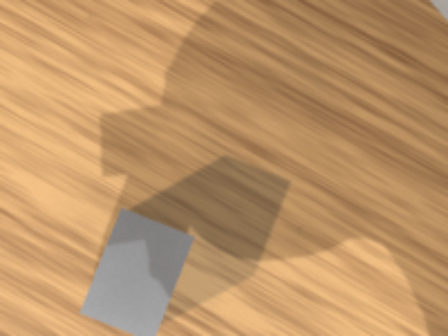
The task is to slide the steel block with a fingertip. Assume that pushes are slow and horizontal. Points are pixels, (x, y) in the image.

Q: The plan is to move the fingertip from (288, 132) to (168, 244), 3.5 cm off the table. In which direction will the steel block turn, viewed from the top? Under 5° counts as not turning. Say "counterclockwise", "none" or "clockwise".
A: none
